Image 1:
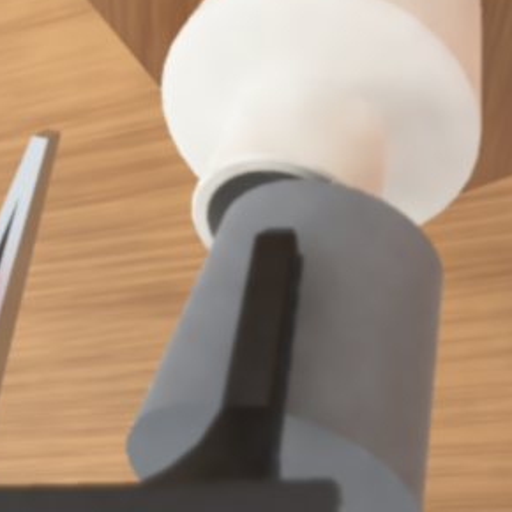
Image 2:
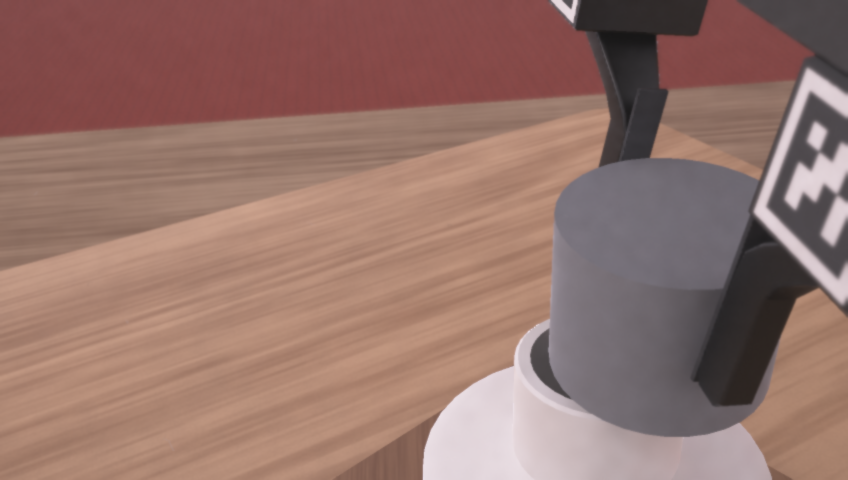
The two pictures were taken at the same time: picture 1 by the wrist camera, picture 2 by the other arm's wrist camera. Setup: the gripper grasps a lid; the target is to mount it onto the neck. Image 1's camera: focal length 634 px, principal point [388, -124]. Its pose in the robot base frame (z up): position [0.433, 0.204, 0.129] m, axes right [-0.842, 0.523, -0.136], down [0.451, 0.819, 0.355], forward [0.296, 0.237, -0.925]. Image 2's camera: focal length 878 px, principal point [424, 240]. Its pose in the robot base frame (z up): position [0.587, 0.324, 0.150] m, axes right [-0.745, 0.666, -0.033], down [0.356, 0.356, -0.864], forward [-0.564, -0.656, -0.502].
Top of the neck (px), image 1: [280, 229]
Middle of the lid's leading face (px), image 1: [329, 259]
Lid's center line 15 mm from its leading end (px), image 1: [299, 378]
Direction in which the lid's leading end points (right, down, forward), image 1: [0.16, -0.42, 0.89]
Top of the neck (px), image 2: [602, 359]
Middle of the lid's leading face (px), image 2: [656, 358]
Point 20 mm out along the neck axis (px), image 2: [611, 248]
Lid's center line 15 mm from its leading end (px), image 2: [667, 279]
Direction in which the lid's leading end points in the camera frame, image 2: [0.05, 0.82, 0.56]
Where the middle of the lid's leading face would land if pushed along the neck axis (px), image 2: [655, 365]
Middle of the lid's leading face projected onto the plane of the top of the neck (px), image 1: [331, 251]
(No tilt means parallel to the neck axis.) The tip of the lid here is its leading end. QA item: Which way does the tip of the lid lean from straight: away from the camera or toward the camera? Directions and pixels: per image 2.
The tip leans 4° away from the camera.
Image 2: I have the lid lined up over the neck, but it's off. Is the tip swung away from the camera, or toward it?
Away from the camera.
